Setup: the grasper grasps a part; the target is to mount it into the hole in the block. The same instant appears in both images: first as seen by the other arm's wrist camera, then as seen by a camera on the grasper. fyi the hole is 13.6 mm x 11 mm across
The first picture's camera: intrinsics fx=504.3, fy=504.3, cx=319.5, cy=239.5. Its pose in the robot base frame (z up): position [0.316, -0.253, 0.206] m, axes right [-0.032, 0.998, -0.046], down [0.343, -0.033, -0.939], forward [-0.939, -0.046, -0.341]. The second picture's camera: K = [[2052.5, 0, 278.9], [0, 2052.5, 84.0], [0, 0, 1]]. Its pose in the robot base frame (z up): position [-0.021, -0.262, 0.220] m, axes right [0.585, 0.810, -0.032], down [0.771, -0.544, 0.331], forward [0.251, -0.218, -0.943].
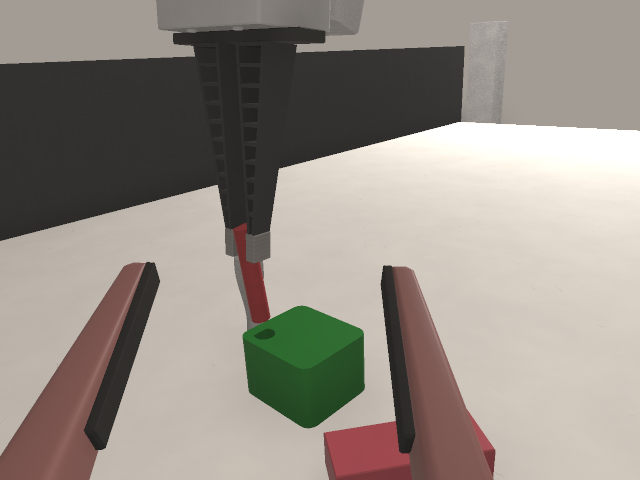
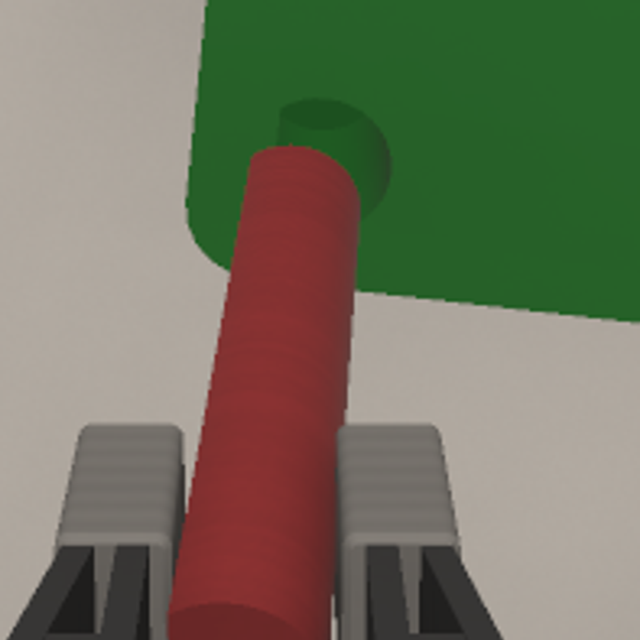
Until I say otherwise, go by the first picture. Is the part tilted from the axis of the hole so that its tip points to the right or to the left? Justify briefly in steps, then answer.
Tip at [260, 318]
50 mm back along its center line: [246, 246]
If it were straight, that would be at [253, 244]
The difference has a component of 7.2 px to the left
At about 1.68 px/mm, that's 7.2 / 1.68 = 4.3 mm
Its back end leans asin(4.3 / 50) = 5° that way, so its tip points to the right
=> right
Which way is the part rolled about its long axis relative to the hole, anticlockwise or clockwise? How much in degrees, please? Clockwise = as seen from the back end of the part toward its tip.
anticlockwise, 6 degrees
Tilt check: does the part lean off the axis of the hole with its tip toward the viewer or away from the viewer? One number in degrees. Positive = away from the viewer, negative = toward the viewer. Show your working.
Tip at [260, 318]
50 mm back along its center line: [246, 246]
If it were straight, that would be at [253, 244]
The difference has a component of 0.9 px toward the viewer
At about 0.57 px/mm, that's 0.9 / 0.57 = 1.6 mm
Its back end leans asin(1.6 / 50) = 2° that way, so its tip points away from the viewer
=> 2
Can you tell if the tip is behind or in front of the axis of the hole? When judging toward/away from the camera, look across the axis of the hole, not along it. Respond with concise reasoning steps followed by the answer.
The first picture: tip at [260, 318], hole at [264, 333]
The second picture: tip at [291, 207], hole at [318, 166]
Let g be the gap along the axis, d the offset away from the first picture's camera, and s the offset to the right in the first picture
s ≈ -1.3 mm
In the first picture it looks 10.2 mm out along the axis: 0.87 g + 0.5 d = 10.2
In the second picture it looks 3.7 mm out along the axis: 0.37 g - 0.62 d - 0.69 s = 3.7
Solving: g = 10.7 mm, d = 1.8 mm
=> behind
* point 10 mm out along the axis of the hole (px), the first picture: [263, 320]
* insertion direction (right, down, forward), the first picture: [0.05, 0.94, 0.34]
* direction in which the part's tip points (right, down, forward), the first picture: [0.13, 0.92, 0.38]
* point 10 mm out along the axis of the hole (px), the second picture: [317, 208]
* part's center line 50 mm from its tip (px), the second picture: [244, 556]
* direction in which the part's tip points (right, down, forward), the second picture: [0.07, -0.41, 0.91]
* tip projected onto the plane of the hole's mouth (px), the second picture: [294, 163]
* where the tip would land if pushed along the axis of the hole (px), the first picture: [262, 332]
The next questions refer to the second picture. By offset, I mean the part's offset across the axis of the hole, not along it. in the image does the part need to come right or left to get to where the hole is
right
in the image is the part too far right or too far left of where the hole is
too far left
